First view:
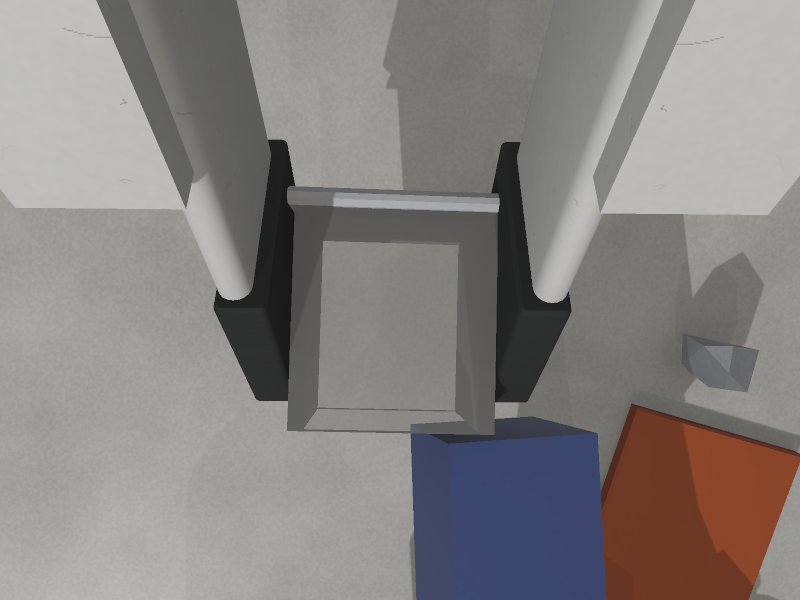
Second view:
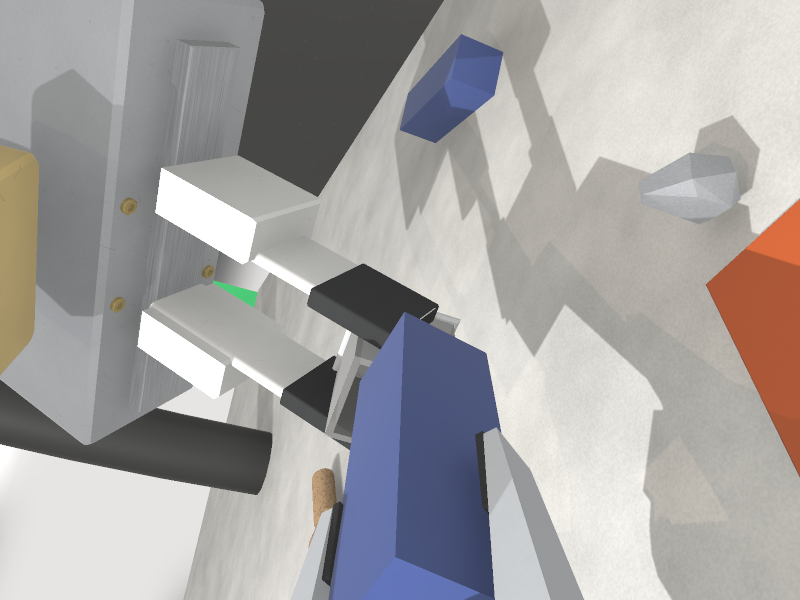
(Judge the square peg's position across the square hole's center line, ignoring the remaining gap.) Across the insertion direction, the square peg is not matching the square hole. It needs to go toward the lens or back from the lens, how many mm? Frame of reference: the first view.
Toward the lens, 4.7 mm.

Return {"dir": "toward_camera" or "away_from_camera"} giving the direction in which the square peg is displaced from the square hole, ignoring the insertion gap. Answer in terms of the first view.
{"dir": "away_from_camera"}

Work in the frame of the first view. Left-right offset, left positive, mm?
-17.1 mm

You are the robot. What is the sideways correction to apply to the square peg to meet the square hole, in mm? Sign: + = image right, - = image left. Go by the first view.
-17.1 mm

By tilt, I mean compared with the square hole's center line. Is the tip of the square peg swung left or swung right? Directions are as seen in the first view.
It's swung left.
